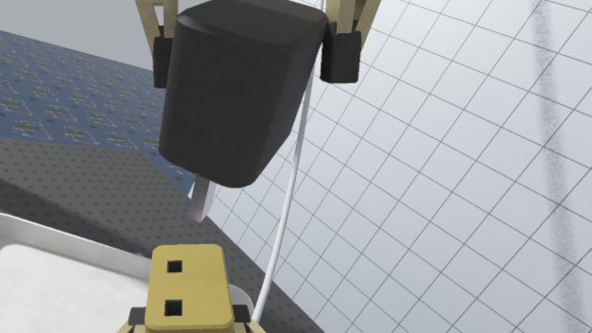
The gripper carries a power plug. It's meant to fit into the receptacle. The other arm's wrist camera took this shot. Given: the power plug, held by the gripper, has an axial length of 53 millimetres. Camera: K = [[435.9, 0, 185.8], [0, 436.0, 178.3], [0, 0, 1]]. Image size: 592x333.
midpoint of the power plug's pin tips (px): (215, 195)
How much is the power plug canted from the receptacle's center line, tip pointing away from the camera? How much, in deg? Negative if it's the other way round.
14.7
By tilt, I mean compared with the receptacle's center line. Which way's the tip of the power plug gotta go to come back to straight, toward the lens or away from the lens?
Toward
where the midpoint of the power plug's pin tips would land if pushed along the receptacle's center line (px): (214, 281)
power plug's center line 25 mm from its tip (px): (233, 121)
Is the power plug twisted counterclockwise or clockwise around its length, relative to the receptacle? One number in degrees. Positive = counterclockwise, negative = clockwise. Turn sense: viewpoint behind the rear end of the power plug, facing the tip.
-27.6
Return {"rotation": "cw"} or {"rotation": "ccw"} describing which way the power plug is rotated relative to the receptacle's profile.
{"rotation": "cw"}
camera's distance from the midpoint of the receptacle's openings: 14.3 cm
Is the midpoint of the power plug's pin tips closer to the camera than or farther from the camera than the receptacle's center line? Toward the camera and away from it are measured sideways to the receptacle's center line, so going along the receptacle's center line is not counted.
farther
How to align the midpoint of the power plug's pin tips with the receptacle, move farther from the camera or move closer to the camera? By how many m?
0.002 m closer
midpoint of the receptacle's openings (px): (174, 285)
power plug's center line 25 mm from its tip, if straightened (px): (215, 112)
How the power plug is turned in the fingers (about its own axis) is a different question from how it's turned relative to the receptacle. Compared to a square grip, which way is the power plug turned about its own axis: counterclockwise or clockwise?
clockwise
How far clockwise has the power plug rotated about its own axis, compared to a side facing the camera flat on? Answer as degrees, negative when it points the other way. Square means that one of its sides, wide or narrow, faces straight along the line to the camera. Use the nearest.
16.5
